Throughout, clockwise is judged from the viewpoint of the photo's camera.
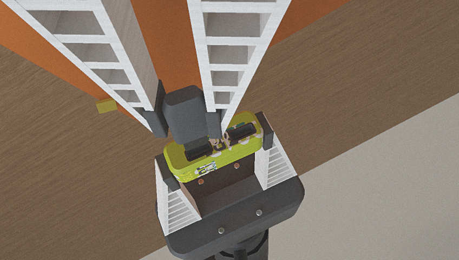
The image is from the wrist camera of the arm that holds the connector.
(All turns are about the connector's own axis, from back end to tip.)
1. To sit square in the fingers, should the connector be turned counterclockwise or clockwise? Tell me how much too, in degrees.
Clockwise, 24°
